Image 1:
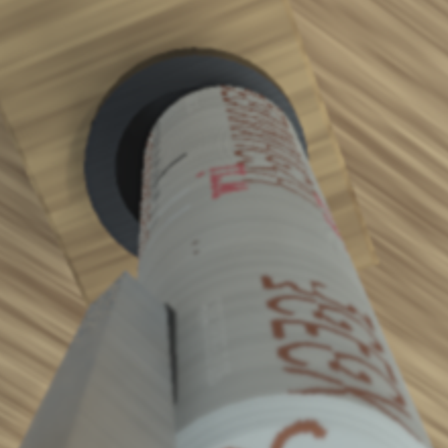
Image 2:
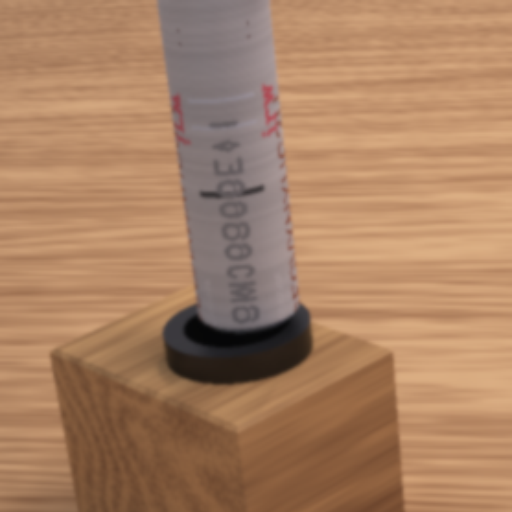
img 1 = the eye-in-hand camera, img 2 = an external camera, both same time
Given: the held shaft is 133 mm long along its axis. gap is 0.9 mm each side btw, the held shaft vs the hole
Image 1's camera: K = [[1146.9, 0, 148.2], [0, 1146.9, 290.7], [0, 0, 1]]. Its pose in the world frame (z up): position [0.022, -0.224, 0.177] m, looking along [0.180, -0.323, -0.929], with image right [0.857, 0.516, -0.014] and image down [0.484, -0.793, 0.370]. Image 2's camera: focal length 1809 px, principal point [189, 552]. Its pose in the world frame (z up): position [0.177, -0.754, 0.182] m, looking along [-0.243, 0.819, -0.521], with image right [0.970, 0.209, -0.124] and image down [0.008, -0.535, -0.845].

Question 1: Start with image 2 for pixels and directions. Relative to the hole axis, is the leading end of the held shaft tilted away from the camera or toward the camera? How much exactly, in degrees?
0.0 deg
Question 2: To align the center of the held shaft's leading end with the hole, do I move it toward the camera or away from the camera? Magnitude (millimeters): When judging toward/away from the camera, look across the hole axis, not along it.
3.3 mm toward
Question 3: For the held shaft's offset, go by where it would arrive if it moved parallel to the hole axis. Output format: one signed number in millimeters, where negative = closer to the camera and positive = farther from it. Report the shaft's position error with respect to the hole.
3.3
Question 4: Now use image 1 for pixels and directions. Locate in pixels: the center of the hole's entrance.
[195, 168]
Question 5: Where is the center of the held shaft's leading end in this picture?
[222, 161]
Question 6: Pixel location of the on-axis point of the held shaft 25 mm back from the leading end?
[228, 199]
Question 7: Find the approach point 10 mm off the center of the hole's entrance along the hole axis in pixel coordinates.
[197, 182]
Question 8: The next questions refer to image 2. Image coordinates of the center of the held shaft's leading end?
[249, 312]
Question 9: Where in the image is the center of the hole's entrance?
[236, 324]
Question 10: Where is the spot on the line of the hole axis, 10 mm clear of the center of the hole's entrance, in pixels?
[232, 293]
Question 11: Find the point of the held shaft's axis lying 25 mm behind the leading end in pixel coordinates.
[240, 234]
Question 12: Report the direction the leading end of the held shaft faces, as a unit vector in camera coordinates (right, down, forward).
[0.12, 0.84, 0.52]
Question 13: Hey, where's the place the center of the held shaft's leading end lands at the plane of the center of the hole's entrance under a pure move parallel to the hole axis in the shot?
[250, 317]
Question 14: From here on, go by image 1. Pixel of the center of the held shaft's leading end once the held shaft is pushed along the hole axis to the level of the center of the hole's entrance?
[221, 159]
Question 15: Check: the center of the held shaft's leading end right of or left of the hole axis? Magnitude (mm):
5.3 mm right
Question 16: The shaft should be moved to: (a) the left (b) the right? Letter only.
a
